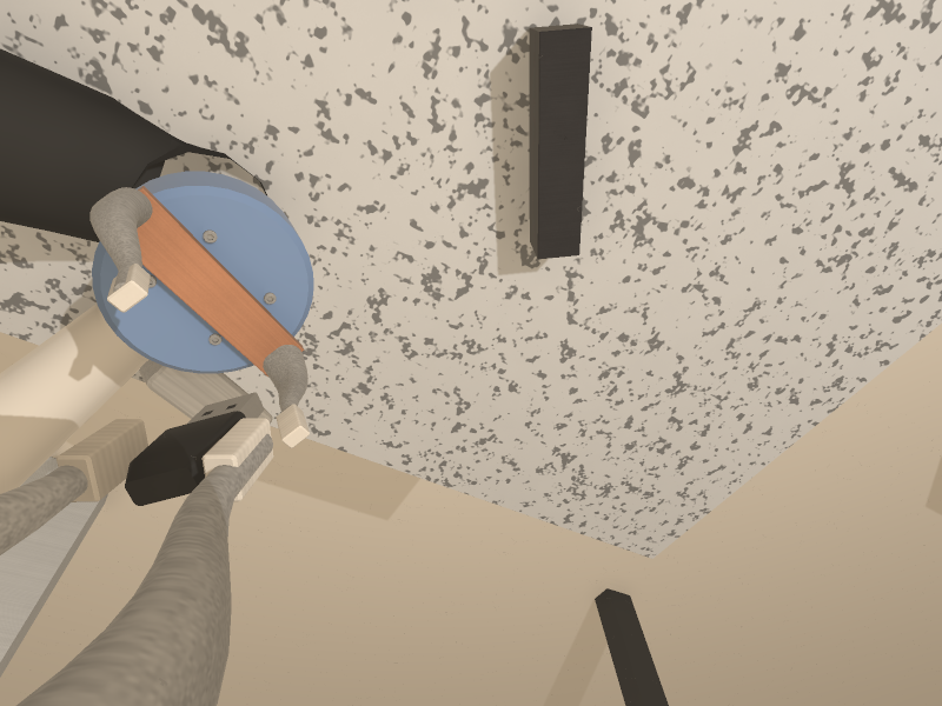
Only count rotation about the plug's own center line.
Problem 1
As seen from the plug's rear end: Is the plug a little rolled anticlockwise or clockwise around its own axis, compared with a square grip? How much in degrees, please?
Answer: 15 deg anticlockwise
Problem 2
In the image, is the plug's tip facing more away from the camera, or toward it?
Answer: Away
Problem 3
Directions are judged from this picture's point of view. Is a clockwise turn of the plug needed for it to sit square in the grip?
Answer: Yes
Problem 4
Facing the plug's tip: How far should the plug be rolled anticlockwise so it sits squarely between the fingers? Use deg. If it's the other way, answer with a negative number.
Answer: 15
